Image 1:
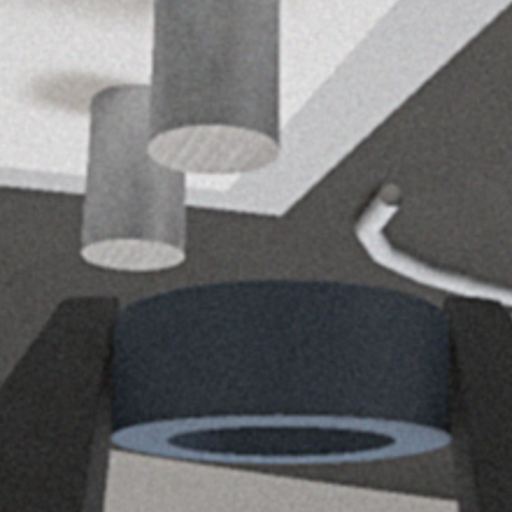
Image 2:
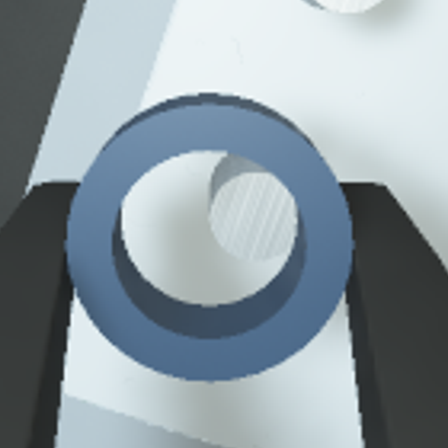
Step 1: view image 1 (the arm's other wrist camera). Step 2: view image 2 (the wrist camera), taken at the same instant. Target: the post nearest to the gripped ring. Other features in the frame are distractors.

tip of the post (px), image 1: [213, 151]
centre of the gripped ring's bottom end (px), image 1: [281, 323]
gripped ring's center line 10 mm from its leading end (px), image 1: [281, 404]
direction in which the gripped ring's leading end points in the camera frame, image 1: [0.01, -0.96, 0.27]
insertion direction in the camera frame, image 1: [0.01, -0.96, 0.27]
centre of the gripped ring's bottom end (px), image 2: [209, 221]
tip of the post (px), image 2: [255, 217]
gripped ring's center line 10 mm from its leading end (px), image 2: [209, 238]
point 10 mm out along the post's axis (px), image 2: [258, 231]
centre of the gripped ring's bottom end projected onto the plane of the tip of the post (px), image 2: [209, 193]
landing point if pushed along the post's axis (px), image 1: [281, 164]
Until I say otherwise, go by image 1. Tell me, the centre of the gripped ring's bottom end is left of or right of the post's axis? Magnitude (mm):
right, 8 mm
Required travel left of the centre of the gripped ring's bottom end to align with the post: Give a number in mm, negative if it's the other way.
+8
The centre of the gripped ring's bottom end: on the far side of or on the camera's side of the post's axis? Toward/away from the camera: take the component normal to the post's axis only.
far side
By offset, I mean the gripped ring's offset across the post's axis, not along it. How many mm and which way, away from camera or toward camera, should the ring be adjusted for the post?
4 mm toward the camera.
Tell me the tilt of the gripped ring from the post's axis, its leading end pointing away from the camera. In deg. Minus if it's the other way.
0
